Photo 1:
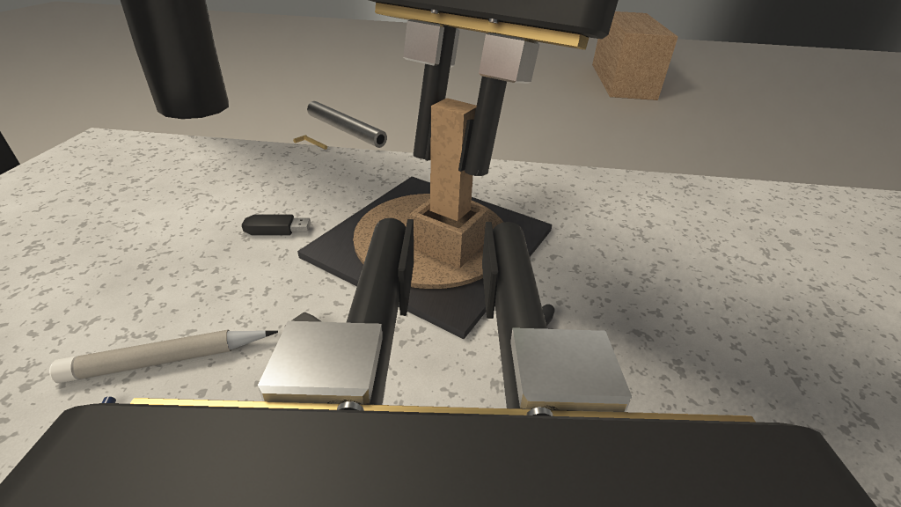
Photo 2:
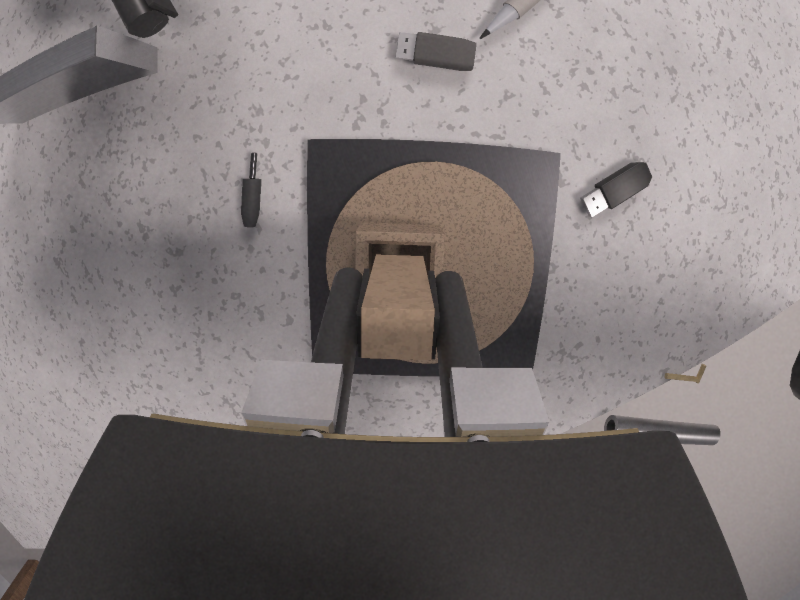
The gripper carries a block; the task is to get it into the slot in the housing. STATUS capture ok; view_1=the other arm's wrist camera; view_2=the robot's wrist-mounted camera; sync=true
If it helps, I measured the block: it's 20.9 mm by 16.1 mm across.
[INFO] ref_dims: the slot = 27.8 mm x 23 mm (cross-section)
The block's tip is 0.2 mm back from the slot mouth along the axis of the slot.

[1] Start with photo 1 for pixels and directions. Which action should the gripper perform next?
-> It's lined up and straight, so push it straight in.
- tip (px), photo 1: (450, 210)
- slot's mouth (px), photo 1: (449, 211)
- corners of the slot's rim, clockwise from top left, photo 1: (421, 212), (441, 197), (476, 210), (458, 226)
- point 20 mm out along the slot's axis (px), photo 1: (450, 183)
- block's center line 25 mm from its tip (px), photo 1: (451, 175)
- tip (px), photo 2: (399, 272)
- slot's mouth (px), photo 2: (399, 270)
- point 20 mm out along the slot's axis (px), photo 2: (398, 283)
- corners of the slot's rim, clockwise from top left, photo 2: (368, 244), (431, 246), (428, 295), (367, 293)
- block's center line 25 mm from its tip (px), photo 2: (398, 289)
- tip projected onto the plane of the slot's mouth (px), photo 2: (399, 272)
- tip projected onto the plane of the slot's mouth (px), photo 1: (450, 210)
